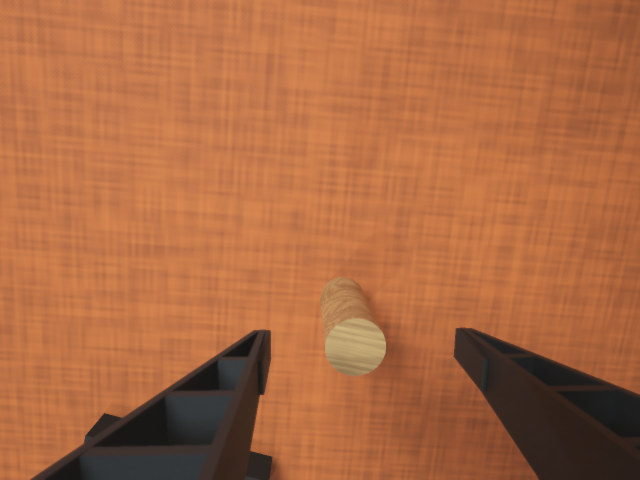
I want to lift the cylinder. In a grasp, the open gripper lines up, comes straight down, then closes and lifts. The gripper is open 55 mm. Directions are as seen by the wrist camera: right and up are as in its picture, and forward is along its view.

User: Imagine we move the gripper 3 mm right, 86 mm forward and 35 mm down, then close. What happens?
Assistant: The fingers miss it, and close on air.
